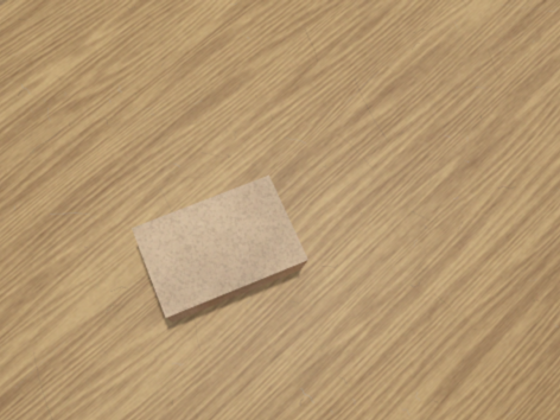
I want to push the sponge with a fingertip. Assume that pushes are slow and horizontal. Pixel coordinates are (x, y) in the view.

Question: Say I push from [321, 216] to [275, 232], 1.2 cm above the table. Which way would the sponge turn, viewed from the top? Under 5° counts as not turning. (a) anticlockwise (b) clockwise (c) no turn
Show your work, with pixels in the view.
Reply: In the view, it goes mostly left.
The center of mass is at [220, 249].
The push's line passes through the center of mass.
Pushing left, through the center of mass, slides it with almost no turn.
Answer: c
